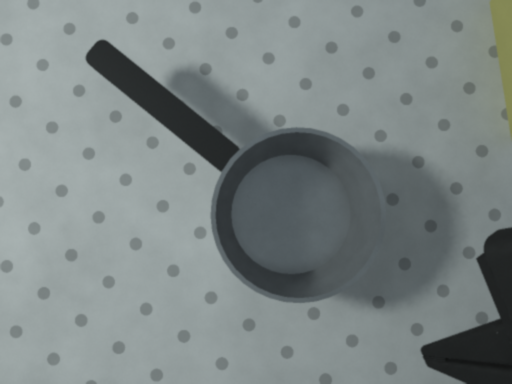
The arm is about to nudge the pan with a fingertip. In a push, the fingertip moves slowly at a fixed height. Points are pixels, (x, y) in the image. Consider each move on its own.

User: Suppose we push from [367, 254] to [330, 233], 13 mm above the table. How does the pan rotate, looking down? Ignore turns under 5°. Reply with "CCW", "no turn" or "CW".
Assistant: no turn

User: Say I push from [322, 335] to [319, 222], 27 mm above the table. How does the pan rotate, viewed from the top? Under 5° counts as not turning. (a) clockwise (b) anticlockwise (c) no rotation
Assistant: b

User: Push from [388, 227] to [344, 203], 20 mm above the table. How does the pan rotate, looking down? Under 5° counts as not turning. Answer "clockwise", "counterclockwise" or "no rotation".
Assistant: counterclockwise

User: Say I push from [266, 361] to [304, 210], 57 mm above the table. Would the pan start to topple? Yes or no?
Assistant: No

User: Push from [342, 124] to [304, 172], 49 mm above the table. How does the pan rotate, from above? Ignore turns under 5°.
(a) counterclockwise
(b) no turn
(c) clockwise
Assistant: b
